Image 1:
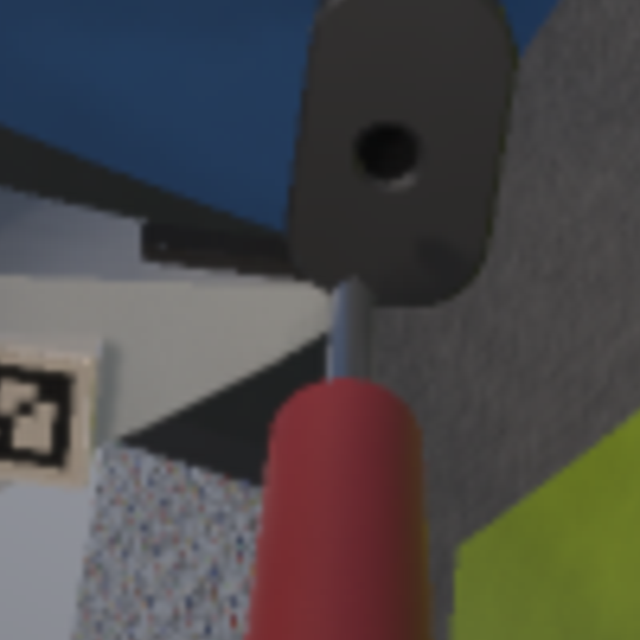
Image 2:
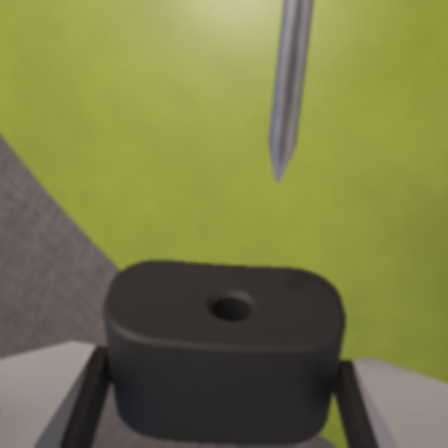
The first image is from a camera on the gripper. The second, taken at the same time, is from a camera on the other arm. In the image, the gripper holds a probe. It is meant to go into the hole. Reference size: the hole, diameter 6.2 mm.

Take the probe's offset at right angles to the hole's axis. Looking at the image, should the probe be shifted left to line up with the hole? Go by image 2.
Yes
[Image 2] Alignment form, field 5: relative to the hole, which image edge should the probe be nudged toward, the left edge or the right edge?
Left edge
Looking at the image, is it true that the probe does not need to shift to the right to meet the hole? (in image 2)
Yes
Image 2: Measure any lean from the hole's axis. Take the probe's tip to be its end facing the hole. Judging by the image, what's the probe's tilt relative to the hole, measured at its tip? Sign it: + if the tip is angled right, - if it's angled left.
-2°
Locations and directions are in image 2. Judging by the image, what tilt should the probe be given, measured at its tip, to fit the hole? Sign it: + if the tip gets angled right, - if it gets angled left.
2°
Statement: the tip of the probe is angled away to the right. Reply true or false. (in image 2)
false
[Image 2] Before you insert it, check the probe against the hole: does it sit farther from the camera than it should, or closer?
Closer
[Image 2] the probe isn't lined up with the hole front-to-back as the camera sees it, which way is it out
forward, toward the camera
